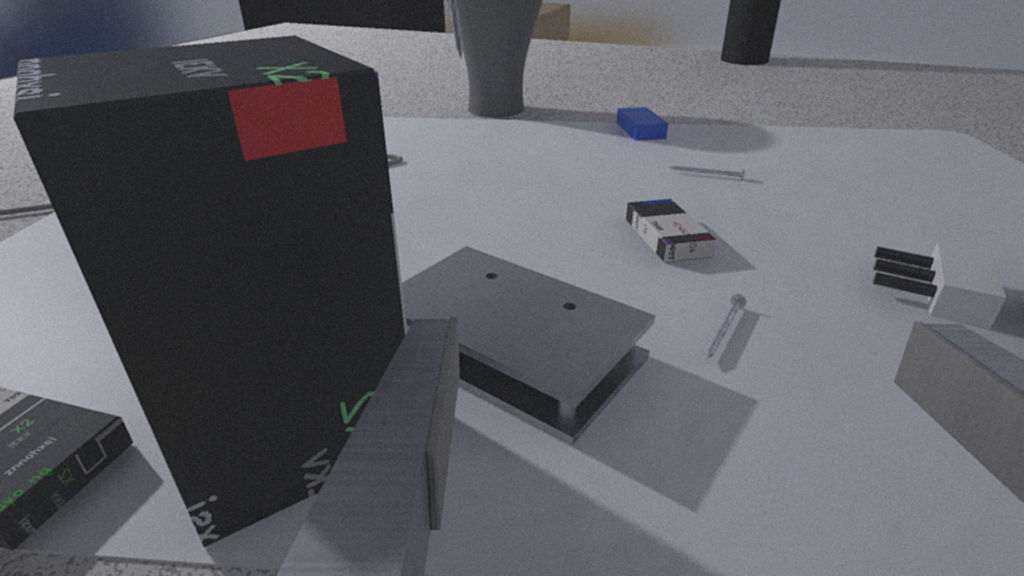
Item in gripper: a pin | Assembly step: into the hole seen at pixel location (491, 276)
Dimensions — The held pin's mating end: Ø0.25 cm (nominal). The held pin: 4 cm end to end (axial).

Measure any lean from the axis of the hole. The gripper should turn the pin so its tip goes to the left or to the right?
So the tip goes to the left.

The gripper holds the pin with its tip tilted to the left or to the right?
The tip is tilted to the right.

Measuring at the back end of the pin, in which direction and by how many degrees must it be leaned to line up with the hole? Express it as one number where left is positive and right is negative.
-6°

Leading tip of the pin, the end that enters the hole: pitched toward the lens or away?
Toward the lens

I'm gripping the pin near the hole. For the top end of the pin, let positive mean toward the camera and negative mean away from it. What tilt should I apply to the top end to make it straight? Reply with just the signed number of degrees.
7

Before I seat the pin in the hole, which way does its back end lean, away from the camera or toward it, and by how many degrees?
Away from the camera, by 7 degrees.

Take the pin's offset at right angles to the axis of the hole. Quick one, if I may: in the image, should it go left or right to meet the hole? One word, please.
right

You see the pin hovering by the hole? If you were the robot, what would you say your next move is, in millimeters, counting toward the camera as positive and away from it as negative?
+30.9 mm
